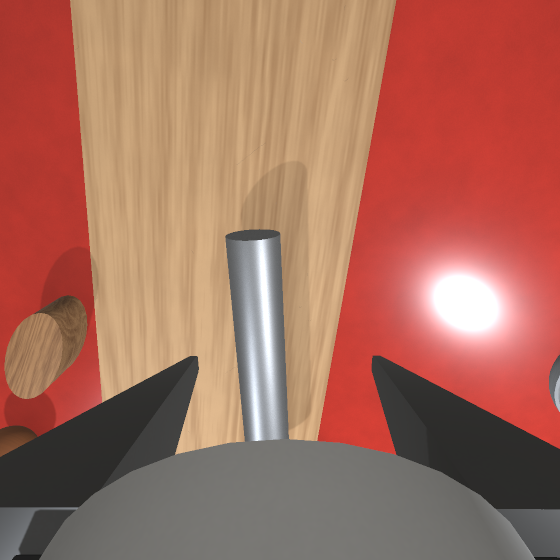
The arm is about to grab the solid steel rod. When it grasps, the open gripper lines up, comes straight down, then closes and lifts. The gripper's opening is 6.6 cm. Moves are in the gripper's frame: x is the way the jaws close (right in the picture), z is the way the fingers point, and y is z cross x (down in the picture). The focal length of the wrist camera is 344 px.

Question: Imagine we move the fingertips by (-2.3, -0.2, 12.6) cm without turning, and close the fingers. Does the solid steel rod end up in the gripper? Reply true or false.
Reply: false

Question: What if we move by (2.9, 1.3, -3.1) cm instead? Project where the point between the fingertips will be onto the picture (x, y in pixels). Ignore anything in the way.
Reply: (378, 455)

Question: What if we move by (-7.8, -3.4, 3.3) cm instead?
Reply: (106, 253)
